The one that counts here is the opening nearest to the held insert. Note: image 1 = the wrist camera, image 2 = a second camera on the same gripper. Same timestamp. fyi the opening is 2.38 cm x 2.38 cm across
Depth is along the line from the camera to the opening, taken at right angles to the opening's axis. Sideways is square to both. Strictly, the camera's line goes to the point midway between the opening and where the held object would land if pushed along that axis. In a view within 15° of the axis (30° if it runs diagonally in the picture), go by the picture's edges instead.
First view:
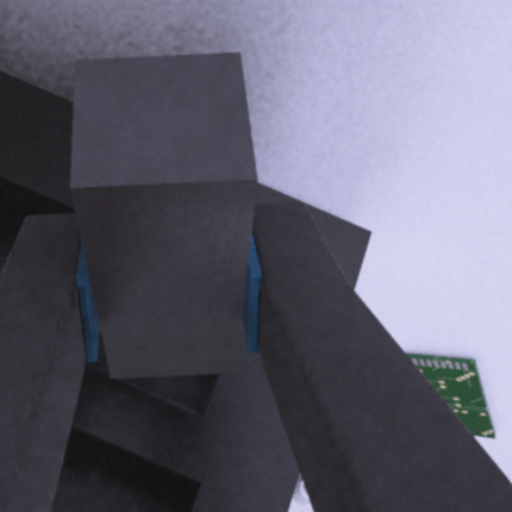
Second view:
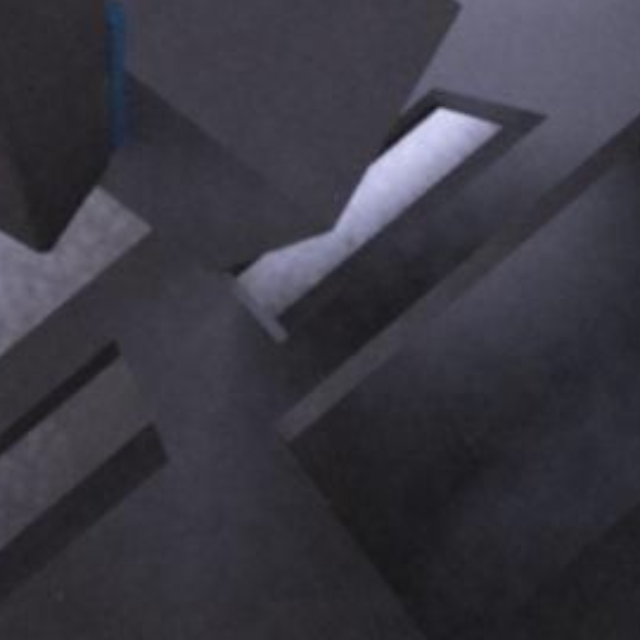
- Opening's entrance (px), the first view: [163, 330]
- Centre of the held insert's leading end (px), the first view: [170, 321]
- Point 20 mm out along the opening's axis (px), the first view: [184, 282]
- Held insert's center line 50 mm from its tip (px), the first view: [161, 124]
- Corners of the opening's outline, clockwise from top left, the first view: [129, 255], [241, 303], [200, 411], [79, 358]
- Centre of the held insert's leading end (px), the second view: [331, 145]
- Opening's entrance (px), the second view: [365, 200]
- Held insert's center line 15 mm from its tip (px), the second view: [186, 30]
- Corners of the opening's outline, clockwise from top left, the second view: [224, 265], [429, 94], [534, 122], [286, 331]
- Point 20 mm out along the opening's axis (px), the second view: [213, 8]
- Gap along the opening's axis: 0.54 cm
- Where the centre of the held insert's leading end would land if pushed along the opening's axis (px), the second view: [372, 196]
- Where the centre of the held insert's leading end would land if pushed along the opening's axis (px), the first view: [165, 333]
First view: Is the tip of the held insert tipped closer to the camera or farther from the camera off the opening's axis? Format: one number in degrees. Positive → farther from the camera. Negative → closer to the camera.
-1
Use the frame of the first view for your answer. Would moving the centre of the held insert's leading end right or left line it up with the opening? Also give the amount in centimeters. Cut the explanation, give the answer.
Left, 0.06 cm
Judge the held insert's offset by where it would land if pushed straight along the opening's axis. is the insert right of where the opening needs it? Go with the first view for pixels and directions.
yes
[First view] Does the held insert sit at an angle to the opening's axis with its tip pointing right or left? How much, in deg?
Right, 13 degrees
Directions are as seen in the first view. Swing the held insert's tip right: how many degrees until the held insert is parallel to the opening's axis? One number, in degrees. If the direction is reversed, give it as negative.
-13
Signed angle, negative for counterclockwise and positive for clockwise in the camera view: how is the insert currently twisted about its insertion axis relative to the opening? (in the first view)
-23°
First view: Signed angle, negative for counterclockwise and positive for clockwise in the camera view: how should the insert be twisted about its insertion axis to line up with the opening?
23°
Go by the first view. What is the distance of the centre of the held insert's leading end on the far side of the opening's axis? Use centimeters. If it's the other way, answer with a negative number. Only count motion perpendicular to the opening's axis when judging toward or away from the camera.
-0.04
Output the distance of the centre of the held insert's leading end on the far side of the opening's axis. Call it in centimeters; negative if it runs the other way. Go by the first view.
-0.04
